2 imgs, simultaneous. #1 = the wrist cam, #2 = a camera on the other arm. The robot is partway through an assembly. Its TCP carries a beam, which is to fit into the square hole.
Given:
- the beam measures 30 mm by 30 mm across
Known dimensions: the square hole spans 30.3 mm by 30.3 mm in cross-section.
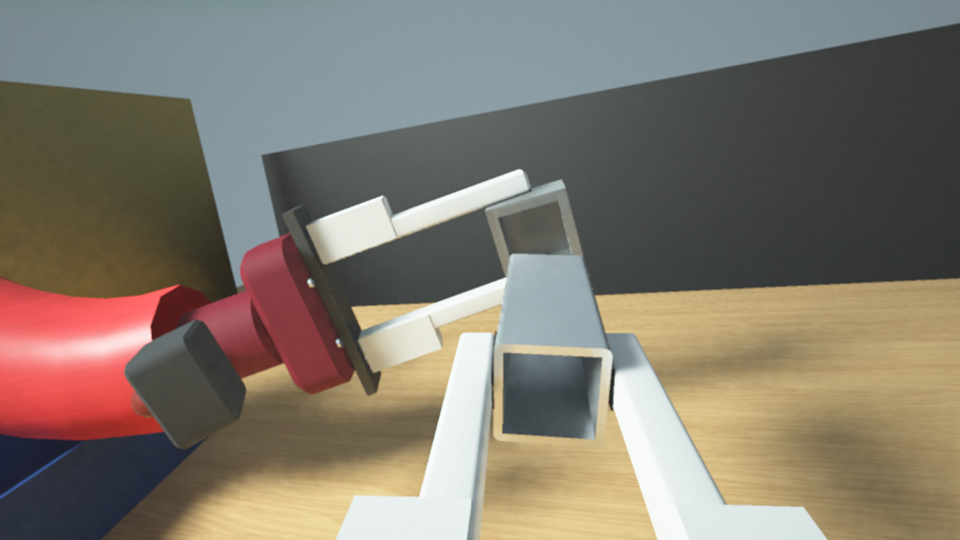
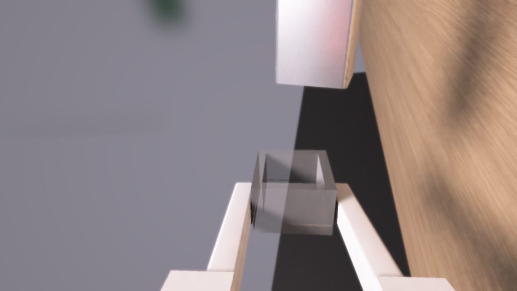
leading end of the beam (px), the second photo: (316, 77)
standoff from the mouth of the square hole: 47.5 mm
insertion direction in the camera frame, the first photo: [0.09, -0.31, 0.95]
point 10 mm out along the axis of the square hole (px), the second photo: (292, 150)
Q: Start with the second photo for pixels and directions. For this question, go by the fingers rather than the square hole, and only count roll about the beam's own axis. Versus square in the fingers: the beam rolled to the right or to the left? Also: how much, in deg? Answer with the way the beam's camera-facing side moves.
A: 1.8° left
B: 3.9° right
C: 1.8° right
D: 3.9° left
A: A
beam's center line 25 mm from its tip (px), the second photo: (320, 16)
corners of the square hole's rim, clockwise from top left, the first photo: (497, 217), (557, 200), (573, 258), (514, 274)
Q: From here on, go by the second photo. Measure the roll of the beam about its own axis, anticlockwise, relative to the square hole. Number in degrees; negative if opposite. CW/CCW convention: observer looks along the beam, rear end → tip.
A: -17.3
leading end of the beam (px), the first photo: (545, 289)
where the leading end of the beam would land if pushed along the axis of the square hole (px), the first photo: (541, 256)
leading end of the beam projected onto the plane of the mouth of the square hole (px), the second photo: (311, 167)
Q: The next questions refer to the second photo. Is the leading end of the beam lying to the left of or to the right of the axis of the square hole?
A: right
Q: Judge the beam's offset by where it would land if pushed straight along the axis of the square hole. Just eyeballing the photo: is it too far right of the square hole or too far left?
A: It's too far right.
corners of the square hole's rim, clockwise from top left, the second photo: (266, 153), (318, 154), (324, 183), (262, 182)
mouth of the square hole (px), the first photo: (535, 238)
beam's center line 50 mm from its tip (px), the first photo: (548, 347)
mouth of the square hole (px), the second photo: (292, 167)
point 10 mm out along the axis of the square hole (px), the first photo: (536, 243)
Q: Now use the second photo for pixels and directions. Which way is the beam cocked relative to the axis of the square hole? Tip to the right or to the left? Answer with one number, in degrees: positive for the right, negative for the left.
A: -1.0
